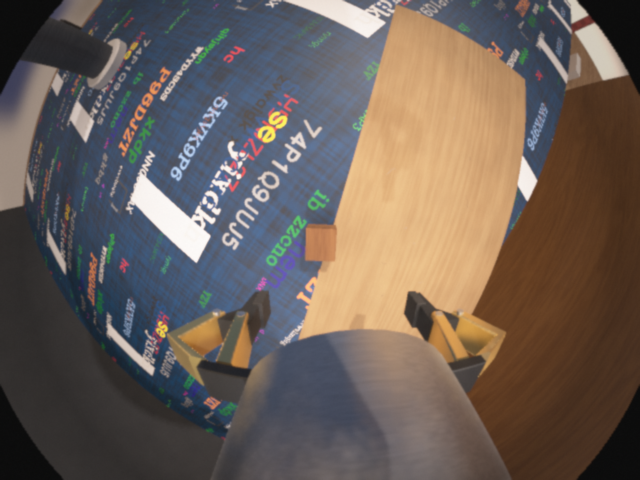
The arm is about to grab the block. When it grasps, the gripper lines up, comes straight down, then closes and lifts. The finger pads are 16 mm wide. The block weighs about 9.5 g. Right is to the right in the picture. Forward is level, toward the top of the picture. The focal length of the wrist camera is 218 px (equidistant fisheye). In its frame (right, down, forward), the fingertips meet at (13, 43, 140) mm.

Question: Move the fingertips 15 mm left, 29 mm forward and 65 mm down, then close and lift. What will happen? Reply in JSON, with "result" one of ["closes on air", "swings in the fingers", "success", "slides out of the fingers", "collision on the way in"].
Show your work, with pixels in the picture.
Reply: Open fingertips: (268, 239) and (369, 240)
Their height above the table: 7 mm
Way in: clear.
The fingers overlap it by 15 mm from their tips.
Width at the pads: 25 mm
Once gripped, the pads press on it head-on.
Weight: about 9.5 g
Center of mass: (321, 242), 1 mm horizontally from the middle of where it's gripped
The pads can hold that.
Answer: {"result": "success"}

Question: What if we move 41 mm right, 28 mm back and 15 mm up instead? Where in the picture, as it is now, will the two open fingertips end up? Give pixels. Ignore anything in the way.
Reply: (331, 351) and (454, 340)

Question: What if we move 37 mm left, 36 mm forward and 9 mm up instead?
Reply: (207, 254) and (358, 258)
